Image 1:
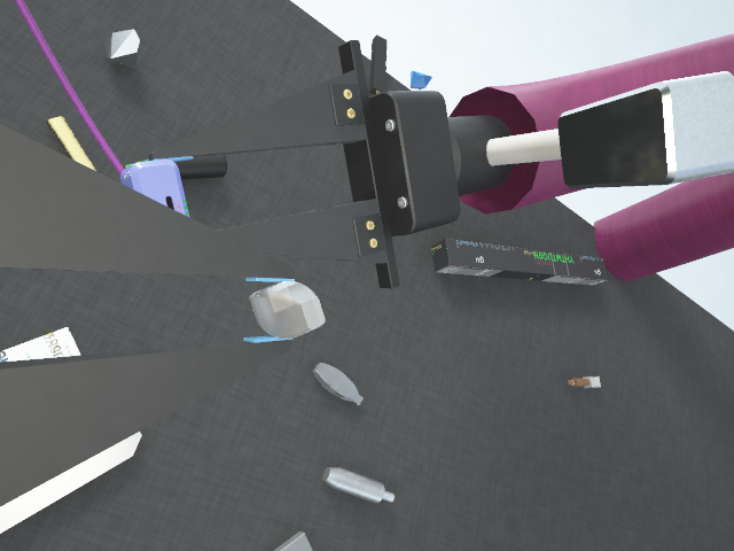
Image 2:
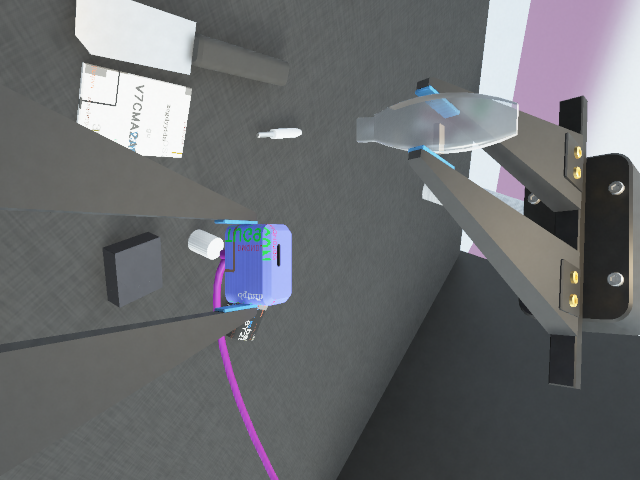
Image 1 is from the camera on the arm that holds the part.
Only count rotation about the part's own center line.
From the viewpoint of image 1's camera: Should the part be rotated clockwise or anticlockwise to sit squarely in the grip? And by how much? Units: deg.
clockwise, 21.4°
